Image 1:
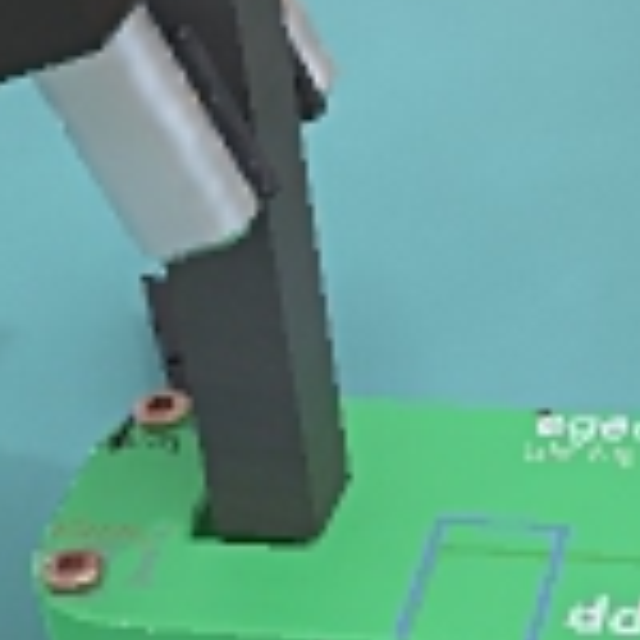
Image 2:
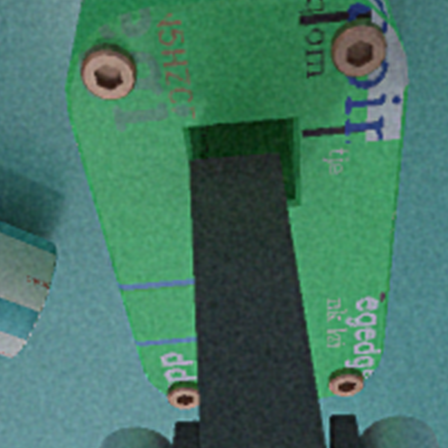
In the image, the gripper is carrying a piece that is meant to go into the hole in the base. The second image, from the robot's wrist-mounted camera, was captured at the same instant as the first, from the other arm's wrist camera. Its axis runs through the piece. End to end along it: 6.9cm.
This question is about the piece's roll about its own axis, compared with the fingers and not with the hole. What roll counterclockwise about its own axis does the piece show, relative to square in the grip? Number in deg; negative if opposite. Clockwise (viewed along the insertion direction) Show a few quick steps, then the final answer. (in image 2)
Across its tip, its midline runs from [192, 195] to [279, 188]
Square in the fingers, that would run from [192, 195] to [279, 188]
So it's rolled about 0°
=> 0
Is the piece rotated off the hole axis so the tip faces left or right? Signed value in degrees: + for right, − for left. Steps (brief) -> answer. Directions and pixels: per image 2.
Tip at [236, 191]
30 mm back along its center line: [258, 411]
If it were straight, that would be at [248, 412]
The difference has a component of 10.0 px right
At about 11.38 px/mm, that's 10.0 / 11.38 = 0.9 mm
Its tail end leans asin(0.9 / 30) = 2° that way, so its tip points left
=> -2
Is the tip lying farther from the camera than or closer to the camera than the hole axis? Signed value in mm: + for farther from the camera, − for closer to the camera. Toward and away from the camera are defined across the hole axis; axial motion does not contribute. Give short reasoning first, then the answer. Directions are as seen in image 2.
Image 2: tip at [236, 191], hole at [244, 168]
Image 1: tip at [284, 504], hole at [262, 502]
Let g be the gap along the axis, d the offset away from image 2's camera, and s the offset to the right in image 2
s ≈ -1.1 mm
In image 2 it looks 2.5 mm out along the axis: 0.61 g + 0.79 d + 0.01 s = 2.5
In image 1 it looks -0.6 mm out along the axis: 0.8 g - 0.25 d + 0.54 s = -0.6
Solving: g = 0.8 mm, d = 2.6 mm
=> 2.6
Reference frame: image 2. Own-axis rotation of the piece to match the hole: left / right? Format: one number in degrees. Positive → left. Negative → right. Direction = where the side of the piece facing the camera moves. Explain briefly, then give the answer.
Across its tip, its midline runs from [192, 195] to [279, 188]
Matched to the hole, that would run from [193, 196] to [279, 187]
So it's rolled about 2° right
=> 2
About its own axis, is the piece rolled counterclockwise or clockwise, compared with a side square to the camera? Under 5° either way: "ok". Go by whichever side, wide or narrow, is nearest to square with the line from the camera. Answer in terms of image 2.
ok
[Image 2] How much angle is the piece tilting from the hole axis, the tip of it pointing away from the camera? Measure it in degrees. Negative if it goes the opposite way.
0
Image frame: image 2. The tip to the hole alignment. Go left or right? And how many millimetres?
Right, 1.1 mm
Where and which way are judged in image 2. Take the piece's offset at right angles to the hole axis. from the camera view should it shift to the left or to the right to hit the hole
to the right
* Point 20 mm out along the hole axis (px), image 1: [228, 320]
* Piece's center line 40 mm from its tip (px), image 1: [218, 107]
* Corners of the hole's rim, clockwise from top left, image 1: [222, 462], [337, 469], [304, 543], [185, 535]
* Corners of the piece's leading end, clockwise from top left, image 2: [188, 160], [278, 152], [279, 221], [196, 227]
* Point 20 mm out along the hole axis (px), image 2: [253, 301]
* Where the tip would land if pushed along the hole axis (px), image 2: [236, 187]
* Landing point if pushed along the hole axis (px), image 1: [285, 511]
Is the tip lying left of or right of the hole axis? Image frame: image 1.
Right
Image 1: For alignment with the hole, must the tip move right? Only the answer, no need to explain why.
No
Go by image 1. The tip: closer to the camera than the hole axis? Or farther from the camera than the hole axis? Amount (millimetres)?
Closer, 2.1 mm
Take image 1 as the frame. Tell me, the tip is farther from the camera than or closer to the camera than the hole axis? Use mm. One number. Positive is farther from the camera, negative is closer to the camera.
-2.1
